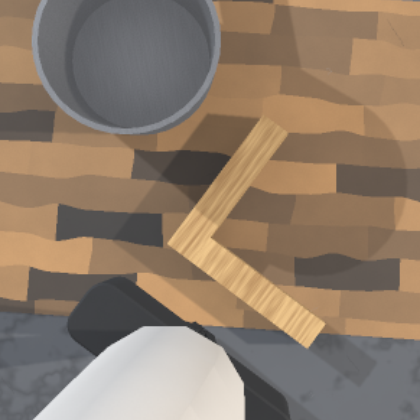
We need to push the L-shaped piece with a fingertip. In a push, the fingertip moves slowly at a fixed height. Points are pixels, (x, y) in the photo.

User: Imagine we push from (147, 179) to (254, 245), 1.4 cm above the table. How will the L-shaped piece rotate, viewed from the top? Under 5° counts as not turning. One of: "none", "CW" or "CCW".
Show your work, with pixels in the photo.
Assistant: In the photo, it goes mostly right.
The center of mass is at (242, 237).
The push's line passes through the center of mass.
Pushing right, through the center of mass, slides it with almost no turn.
Answer: none
